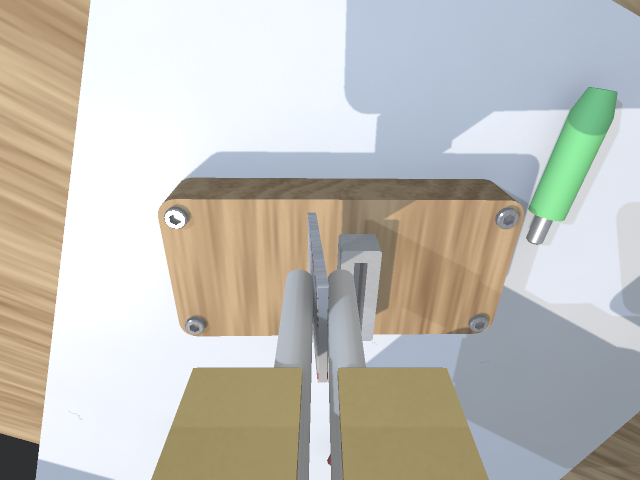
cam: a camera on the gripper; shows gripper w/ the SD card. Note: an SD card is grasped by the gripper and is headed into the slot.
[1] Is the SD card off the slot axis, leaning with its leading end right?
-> no

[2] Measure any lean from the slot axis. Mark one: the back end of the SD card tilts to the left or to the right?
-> right

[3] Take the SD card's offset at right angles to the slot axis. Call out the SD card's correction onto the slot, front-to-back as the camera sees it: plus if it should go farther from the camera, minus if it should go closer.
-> +20.9 mm

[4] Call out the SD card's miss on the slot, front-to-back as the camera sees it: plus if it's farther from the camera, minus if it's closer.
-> -20.9 mm

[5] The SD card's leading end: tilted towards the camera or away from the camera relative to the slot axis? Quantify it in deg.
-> towards, 0.4°

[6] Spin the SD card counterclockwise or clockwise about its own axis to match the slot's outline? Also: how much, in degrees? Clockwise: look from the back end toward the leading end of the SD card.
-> clockwise, 1.0°

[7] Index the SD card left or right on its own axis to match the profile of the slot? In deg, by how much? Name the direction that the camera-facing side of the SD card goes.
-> right, 1.0°
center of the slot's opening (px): [358, 299]
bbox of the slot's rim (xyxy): [349, 262, 367, 332]
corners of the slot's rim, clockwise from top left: [354, 262], [367, 262], [361, 331], [349, 332]
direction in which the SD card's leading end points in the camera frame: [-0.08, -0.48, 0.88]
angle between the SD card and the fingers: 4.7°
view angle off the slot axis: 37.8°
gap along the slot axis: 5.5 mm
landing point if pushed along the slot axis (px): [311, 243]
